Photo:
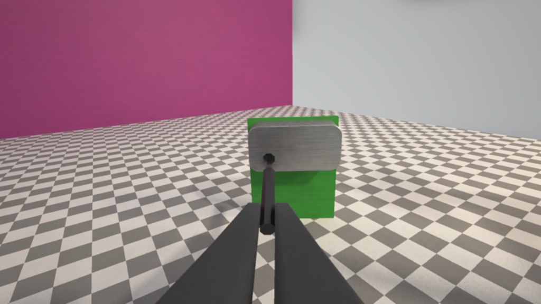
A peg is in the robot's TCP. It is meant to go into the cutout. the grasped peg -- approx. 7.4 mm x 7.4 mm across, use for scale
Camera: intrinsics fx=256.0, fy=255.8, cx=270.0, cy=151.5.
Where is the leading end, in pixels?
(268,172)
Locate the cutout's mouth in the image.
(268,159)
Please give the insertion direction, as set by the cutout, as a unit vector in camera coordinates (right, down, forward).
[0.02, -0.30, 0.95]
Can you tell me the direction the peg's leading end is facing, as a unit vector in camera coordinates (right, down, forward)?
[0.01, -0.45, 0.89]
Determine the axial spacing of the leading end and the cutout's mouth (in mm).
8 mm
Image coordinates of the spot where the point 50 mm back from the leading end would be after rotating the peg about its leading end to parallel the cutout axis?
(265,212)
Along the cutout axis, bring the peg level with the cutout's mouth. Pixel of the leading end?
(269,168)
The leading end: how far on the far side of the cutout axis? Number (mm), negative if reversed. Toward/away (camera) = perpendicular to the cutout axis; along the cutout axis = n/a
7
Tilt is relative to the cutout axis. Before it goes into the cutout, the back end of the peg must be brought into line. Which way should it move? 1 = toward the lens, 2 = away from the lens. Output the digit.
1
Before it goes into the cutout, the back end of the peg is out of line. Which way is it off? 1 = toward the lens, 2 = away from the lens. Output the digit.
2
